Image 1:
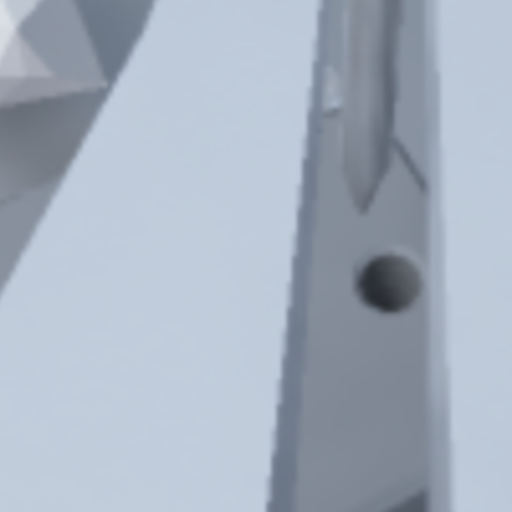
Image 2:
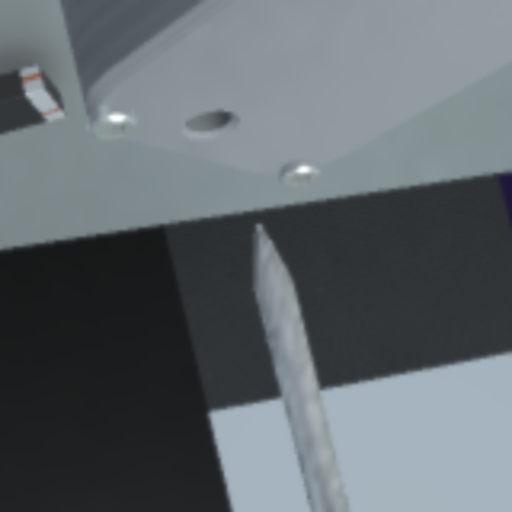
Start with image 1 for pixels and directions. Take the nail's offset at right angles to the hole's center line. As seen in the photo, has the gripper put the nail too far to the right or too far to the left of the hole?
It has put it too far to the left.
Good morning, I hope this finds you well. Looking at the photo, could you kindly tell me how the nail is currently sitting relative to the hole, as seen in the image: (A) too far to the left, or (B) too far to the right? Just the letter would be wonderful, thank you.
A
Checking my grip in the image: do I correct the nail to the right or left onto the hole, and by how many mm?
Right, 3.2 mm
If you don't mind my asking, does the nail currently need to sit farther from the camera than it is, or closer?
farther
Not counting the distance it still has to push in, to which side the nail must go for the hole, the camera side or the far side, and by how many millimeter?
To the far side, 1.4 mm.
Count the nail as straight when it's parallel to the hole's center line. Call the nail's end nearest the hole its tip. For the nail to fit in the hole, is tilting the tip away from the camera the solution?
Yes
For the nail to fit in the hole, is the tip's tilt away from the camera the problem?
No
